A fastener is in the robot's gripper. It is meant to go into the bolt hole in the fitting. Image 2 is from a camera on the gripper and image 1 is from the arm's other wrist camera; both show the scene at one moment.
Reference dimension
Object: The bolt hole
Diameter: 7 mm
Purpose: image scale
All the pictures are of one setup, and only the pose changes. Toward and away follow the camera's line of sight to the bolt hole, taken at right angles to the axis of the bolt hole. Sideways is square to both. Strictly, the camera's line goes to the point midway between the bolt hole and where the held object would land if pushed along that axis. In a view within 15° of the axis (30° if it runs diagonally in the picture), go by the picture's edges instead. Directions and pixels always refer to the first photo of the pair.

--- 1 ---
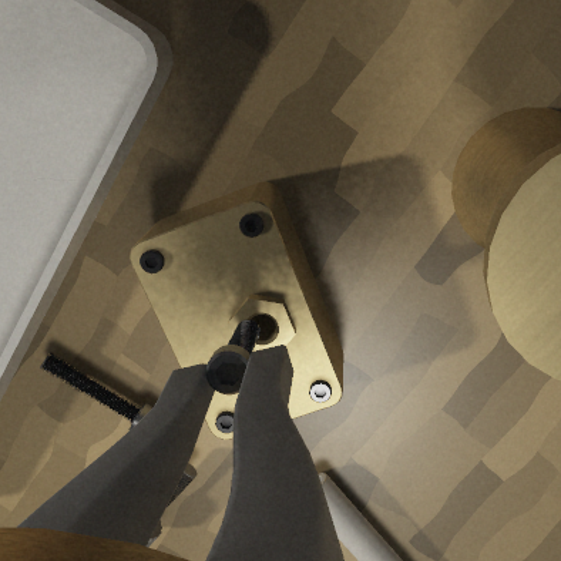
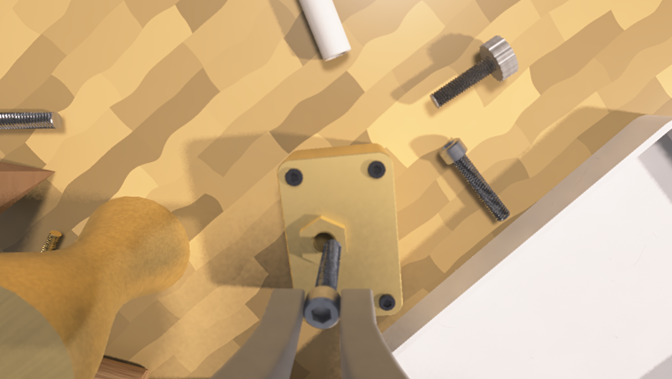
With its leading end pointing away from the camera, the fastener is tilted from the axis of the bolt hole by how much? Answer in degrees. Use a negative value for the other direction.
7
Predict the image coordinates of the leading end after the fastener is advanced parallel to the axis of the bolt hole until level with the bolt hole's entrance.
[249, 328]
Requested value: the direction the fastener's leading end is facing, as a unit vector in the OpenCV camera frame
[0.01, -0.22, 0.98]
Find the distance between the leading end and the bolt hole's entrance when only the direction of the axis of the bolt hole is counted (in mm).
1.5 mm

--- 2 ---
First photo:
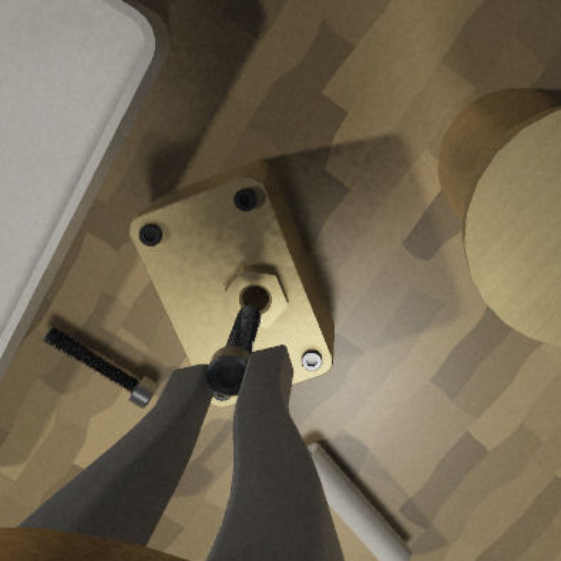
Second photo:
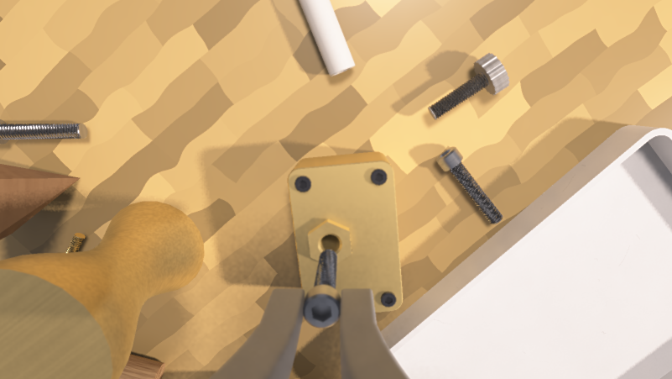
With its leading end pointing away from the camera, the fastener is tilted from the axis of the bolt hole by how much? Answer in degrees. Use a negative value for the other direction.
0
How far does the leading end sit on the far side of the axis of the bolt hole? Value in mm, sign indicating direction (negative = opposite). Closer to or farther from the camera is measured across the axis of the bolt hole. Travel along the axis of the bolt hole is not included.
0.0
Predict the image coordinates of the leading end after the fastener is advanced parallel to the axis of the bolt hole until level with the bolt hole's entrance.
[255, 299]
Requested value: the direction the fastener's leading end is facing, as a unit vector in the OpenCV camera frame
[0.02, -0.34, 0.94]
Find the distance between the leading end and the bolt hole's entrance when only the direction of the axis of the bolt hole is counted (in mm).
12.4 mm

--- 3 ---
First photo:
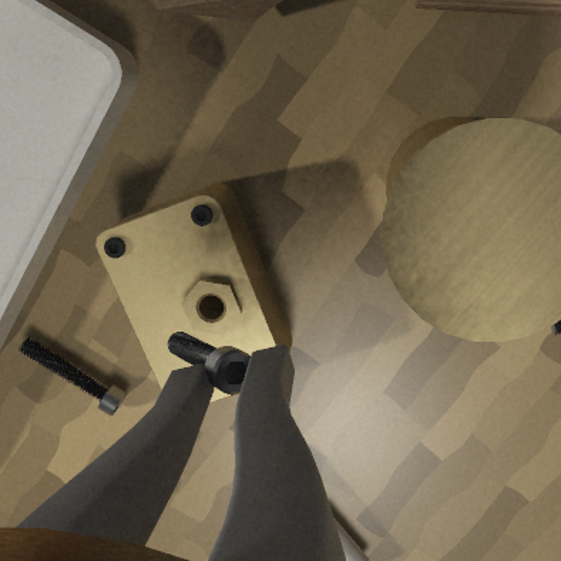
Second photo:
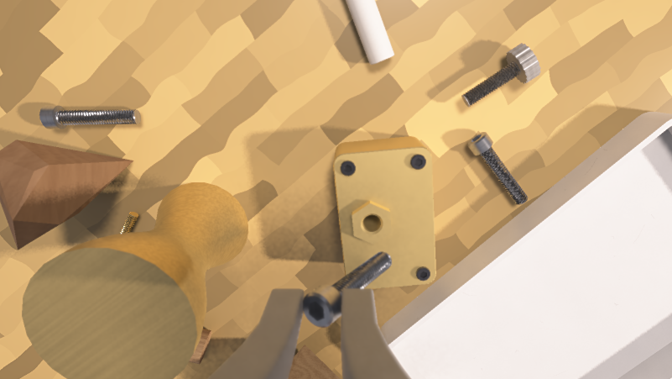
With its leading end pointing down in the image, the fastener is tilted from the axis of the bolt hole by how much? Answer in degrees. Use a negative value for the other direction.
6
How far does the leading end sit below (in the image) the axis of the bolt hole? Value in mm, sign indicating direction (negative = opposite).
0.0
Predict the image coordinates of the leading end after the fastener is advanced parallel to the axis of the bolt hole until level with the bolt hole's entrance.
[203, 308]
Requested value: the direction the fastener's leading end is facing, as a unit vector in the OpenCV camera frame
[-0.48, -0.13, 0.86]
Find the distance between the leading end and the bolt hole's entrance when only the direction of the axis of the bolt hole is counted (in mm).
30.7 mm

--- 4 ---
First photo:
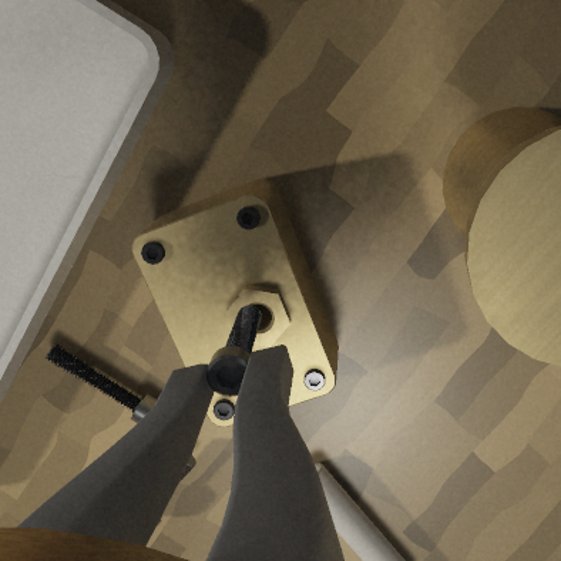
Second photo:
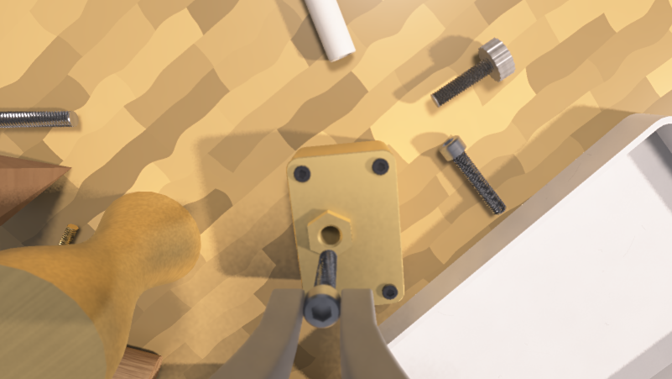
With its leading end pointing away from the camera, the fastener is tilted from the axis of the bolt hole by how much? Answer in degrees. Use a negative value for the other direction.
-1
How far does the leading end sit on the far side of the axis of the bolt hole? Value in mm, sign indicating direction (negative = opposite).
-3.3
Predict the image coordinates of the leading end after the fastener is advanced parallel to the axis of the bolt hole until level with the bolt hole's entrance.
[254, 304]
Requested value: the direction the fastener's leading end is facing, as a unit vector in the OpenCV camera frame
[0.02, -0.34, 0.94]
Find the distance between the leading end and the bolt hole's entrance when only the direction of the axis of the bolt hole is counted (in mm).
9.6 mm
